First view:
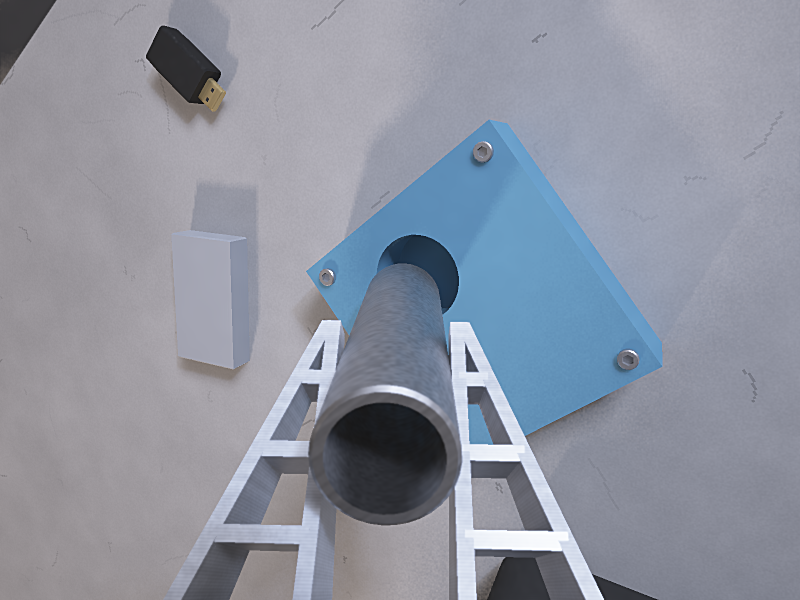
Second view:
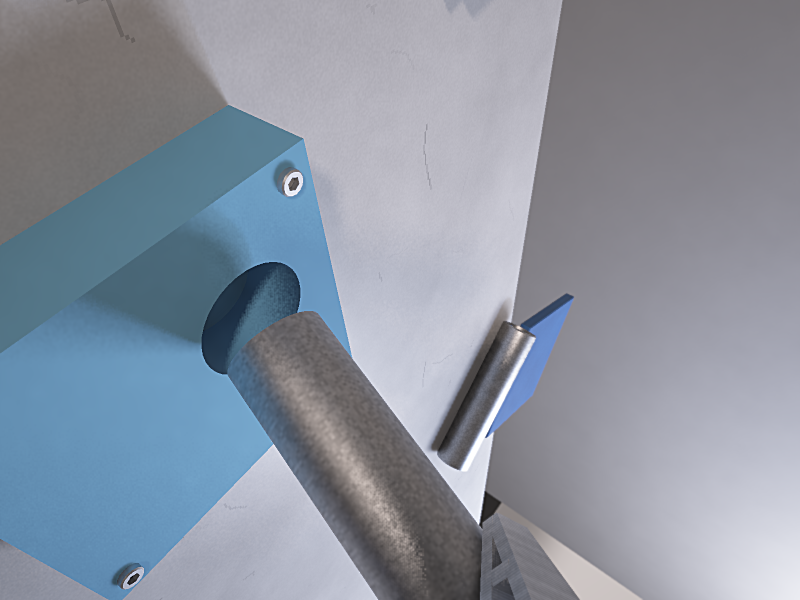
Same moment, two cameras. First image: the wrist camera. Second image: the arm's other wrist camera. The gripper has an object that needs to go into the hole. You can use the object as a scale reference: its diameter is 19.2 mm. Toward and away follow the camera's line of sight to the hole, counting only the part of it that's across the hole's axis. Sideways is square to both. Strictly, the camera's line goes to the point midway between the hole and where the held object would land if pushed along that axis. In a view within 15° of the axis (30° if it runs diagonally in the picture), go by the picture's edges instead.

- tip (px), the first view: (402, 299)
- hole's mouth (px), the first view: (416, 278)
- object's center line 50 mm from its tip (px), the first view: (395, 367)
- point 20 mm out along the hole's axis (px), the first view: (386, 294)
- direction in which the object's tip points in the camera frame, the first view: [0.03, -0.24, 0.97]
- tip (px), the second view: (275, 346)
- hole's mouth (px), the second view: (254, 319)
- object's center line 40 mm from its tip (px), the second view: (412, 537)
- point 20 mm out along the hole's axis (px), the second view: (330, 371)
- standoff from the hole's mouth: 9.6 mm
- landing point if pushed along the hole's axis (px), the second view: (240, 321)
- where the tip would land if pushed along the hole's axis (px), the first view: (416, 292)
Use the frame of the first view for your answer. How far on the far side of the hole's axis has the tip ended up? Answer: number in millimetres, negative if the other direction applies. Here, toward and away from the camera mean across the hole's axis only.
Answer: 1.9
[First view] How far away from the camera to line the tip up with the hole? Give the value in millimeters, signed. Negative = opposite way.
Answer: -1.9
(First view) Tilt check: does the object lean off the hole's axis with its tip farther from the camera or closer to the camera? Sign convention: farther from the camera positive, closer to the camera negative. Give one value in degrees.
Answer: 18.7
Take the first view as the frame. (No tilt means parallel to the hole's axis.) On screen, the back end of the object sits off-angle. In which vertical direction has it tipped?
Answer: Down
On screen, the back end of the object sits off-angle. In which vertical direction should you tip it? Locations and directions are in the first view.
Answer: Up
